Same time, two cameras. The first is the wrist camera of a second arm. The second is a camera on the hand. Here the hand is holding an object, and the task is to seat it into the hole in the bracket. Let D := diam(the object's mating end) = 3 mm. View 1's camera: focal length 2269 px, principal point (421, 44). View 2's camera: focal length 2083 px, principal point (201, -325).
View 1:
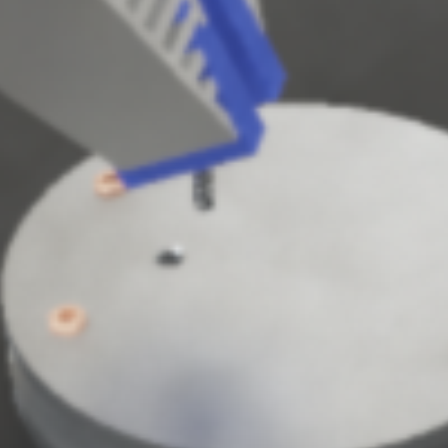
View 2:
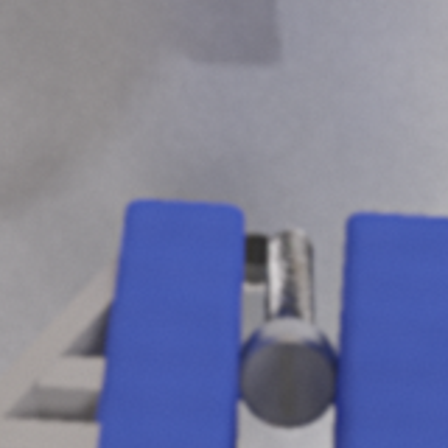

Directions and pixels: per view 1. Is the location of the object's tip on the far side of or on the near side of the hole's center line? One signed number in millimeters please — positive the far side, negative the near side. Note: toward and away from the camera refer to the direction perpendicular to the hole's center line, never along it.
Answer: -4.1
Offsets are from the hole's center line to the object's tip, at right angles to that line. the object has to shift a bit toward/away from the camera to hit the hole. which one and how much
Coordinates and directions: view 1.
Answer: away, 4.1 mm
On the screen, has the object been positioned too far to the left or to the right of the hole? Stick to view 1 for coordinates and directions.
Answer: It has been positioned too far to the right.
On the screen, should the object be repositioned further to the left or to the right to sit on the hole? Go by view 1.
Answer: It should be repositioned further to the left.
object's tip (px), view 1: (204, 206)
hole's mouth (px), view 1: (169, 257)
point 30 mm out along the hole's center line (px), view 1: (157, 79)
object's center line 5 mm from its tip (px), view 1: (203, 176)
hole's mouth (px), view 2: (254, 261)
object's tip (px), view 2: (290, 249)
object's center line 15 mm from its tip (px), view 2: (288, 359)
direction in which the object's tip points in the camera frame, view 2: [0.05, -0.15, 0.99]
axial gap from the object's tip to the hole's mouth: 11.7 mm
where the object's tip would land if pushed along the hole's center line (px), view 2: (294, 179)
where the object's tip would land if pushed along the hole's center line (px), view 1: (208, 273)
